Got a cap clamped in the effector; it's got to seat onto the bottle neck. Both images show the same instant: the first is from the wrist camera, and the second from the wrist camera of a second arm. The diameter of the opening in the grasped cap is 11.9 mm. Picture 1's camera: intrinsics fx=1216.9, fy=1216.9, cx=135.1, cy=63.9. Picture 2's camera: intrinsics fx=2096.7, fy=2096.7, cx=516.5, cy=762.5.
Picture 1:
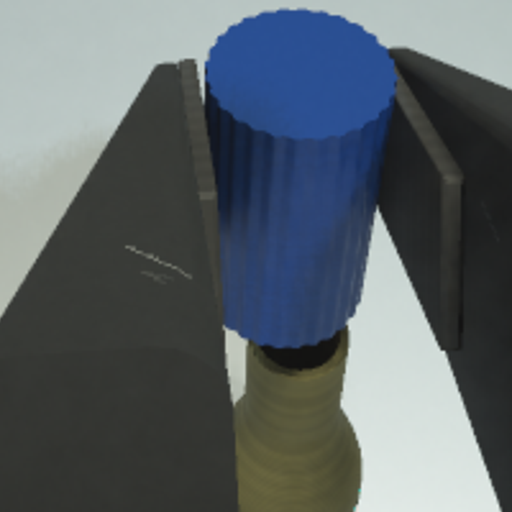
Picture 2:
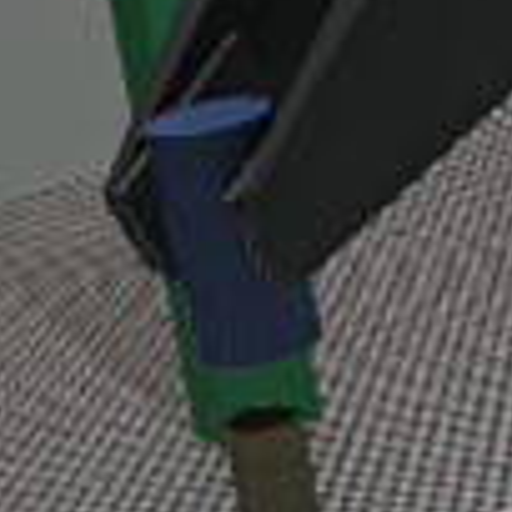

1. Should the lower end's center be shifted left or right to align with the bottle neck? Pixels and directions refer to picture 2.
left
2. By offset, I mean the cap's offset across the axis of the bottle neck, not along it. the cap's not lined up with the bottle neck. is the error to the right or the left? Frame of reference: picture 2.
to the right
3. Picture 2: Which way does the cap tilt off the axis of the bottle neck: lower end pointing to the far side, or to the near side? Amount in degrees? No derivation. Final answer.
far side, 1°
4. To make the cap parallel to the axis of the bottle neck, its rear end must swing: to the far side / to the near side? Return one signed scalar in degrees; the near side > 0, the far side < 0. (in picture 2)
-1
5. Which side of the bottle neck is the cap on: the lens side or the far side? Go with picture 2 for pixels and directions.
the lens side
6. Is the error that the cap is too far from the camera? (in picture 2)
No
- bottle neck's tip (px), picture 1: (298, 333)
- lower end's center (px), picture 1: (281, 280)
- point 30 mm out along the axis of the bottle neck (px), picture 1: (313, 163)
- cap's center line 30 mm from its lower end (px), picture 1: (300, 74)
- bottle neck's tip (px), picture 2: (262, 417)
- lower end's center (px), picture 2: (261, 344)
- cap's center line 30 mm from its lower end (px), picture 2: (208, 120)
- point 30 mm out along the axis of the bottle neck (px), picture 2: (222, 198)
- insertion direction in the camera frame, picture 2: [0.12, 0.87, 0.48]
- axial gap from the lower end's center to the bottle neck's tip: 10.6 mm
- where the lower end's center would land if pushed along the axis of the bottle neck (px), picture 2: (274, 419)
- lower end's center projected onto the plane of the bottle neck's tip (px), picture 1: (277, 333)
